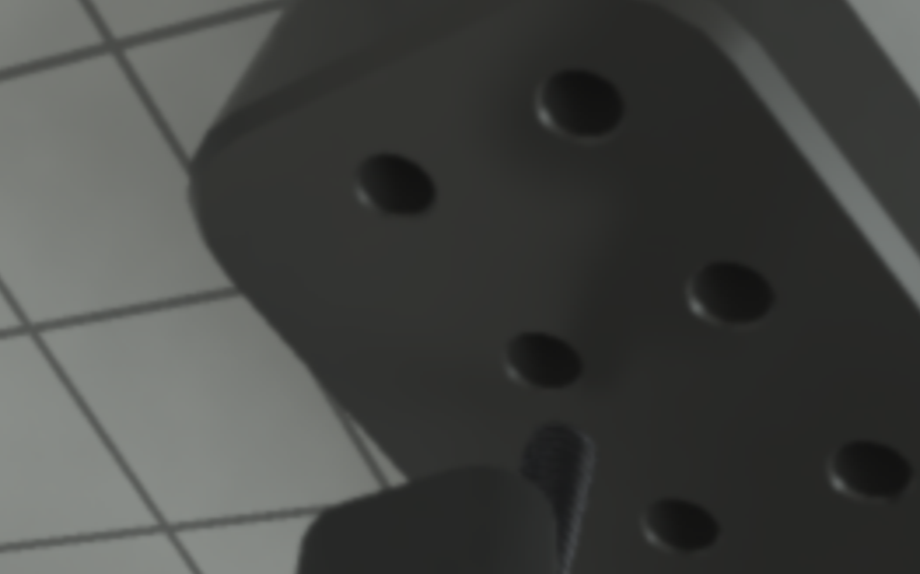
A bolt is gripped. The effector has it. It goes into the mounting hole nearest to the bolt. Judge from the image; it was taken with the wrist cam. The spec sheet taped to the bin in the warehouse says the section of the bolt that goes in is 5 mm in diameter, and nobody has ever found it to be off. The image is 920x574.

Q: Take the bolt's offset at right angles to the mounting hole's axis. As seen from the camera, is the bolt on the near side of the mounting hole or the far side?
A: far
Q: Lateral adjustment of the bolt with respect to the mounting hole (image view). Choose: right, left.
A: Left
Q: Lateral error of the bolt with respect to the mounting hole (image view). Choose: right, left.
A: Right
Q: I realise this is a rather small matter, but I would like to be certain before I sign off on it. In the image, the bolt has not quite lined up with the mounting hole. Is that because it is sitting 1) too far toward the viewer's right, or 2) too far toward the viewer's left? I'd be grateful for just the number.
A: 1
